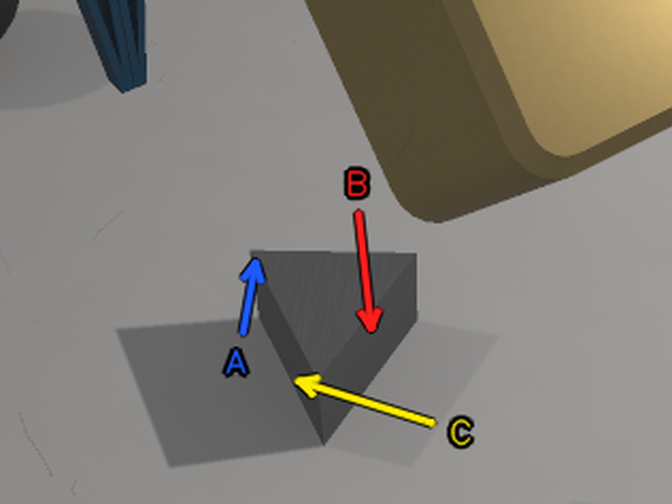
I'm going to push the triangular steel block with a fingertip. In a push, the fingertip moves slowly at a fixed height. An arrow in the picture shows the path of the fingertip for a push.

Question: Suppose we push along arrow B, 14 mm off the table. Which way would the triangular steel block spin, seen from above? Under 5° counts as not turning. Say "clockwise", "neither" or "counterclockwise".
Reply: clockwise

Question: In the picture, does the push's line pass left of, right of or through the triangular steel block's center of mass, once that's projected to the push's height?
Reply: Right of it

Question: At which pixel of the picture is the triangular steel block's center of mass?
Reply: (330, 326)

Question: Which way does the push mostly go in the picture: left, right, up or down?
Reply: down

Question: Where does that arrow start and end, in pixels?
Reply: From (358, 213) to (371, 328)
